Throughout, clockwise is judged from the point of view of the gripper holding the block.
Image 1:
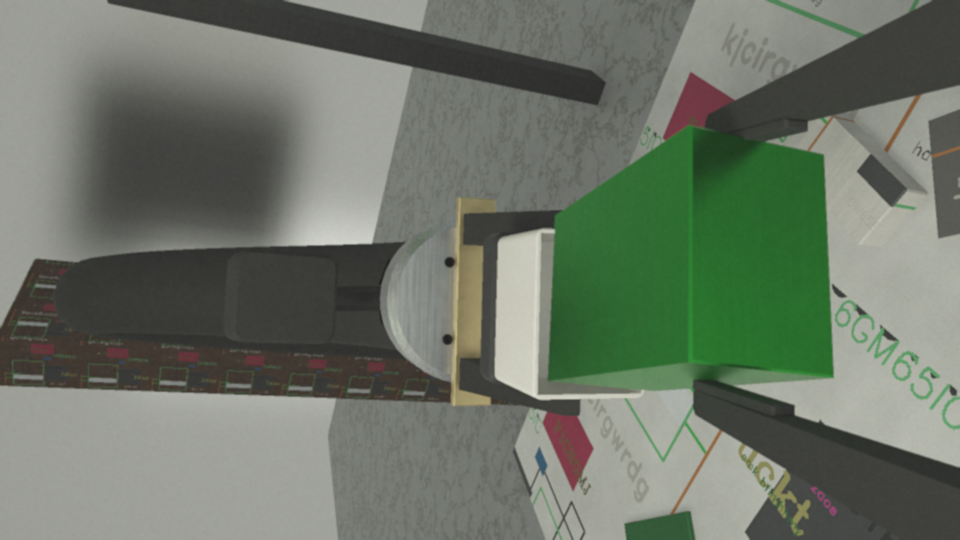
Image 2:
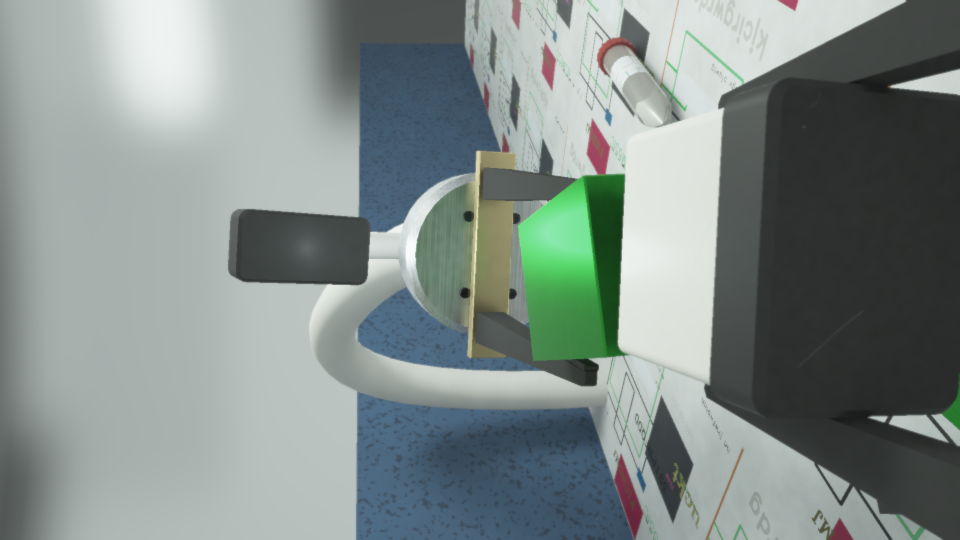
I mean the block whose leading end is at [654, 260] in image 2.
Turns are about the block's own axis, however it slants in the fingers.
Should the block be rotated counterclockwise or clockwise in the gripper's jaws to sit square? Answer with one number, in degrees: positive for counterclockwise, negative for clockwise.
6
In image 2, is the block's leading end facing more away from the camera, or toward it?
toward
